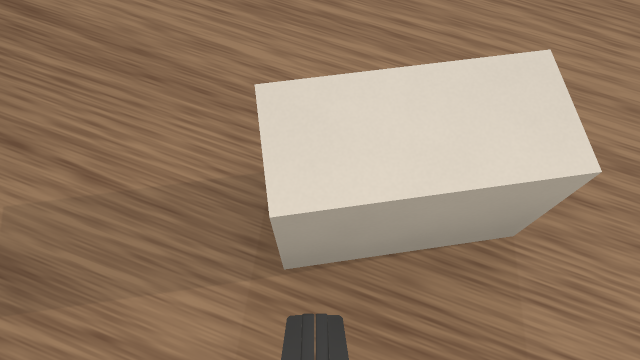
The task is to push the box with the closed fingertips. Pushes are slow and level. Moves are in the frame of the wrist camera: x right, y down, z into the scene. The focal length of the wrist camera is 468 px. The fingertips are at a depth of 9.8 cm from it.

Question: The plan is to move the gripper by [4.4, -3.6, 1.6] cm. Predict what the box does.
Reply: It slides, and turns counterclockwise by about 20° (seen from above).
